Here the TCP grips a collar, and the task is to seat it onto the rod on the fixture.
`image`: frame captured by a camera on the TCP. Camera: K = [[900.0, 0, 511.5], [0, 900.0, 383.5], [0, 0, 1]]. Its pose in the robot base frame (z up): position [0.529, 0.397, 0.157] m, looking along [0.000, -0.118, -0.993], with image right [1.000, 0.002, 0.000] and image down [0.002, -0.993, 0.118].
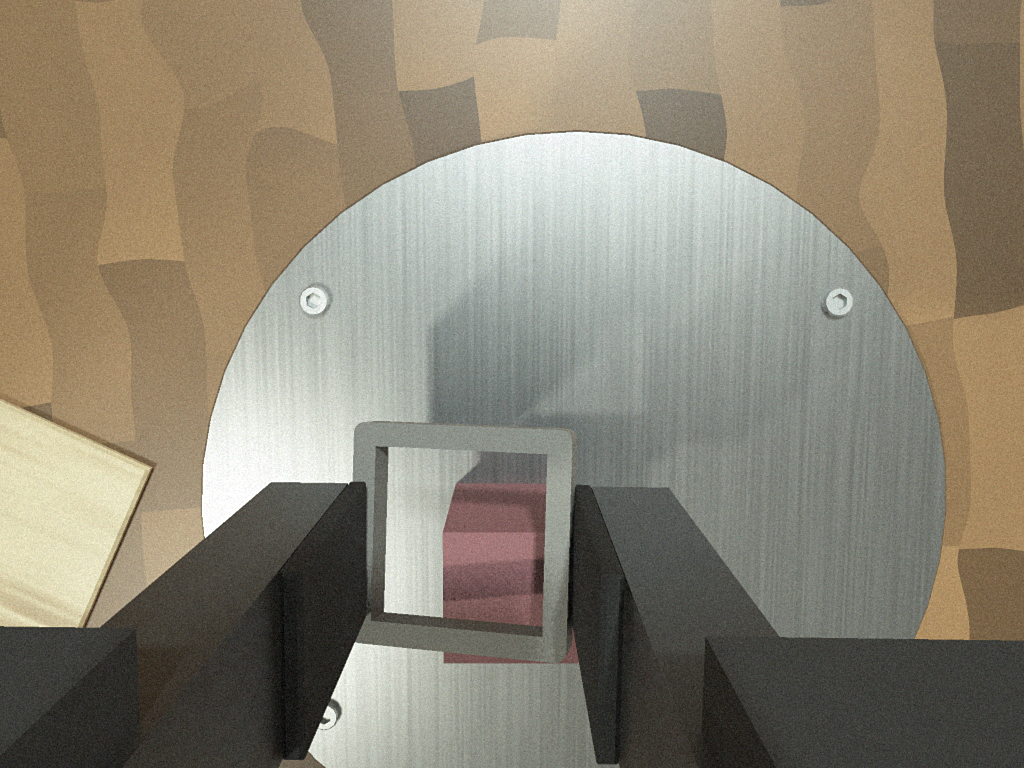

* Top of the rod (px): (511, 598)
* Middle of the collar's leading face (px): (467, 533)
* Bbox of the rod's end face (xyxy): [442, 532, 579, 663]
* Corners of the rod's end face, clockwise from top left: (442, 532), (579, 532), (578, 663), (443, 663)
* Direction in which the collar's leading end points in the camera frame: [0.23, 0.00, 0.97]
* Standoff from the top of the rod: 6 mm
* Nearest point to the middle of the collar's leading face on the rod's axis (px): (511, 615)
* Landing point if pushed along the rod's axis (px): (469, 520)
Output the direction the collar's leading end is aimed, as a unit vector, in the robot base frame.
[0.23, -0.12, -0.97]
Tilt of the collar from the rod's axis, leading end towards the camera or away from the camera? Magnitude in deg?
Away, 6°
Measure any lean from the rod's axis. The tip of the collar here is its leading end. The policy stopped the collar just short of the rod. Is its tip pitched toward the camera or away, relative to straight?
Its tip is pitched away from the camera.
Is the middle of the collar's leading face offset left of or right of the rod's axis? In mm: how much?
Left, 7 mm
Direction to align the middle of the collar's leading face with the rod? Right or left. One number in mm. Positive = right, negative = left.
7
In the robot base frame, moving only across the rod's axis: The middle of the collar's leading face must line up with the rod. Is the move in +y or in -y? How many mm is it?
-y, 11 mm
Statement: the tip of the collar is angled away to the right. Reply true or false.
true
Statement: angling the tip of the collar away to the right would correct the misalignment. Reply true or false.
false
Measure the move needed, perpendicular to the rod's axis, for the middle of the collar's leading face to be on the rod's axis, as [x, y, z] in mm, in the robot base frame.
[5.9, -11.4, 0.0]
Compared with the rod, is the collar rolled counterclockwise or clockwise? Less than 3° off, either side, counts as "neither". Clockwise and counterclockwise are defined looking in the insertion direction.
neither
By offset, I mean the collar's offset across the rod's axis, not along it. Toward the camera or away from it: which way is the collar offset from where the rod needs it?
Toward
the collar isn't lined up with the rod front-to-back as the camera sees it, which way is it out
forward, toward the camera
